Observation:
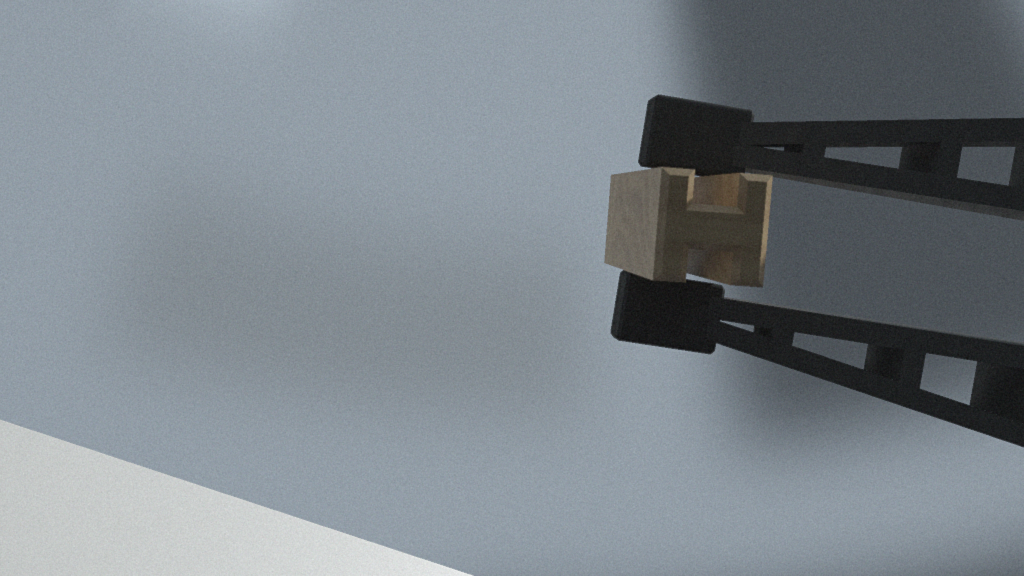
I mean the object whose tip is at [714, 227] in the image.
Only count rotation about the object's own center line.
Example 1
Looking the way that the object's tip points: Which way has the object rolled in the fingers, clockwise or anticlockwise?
Clockwise
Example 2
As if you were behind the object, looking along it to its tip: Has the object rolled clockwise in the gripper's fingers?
Yes
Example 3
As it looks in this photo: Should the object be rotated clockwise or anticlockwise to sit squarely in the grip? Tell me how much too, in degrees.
Clockwise, 5 degrees
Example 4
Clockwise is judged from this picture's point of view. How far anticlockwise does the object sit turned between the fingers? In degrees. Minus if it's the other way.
5
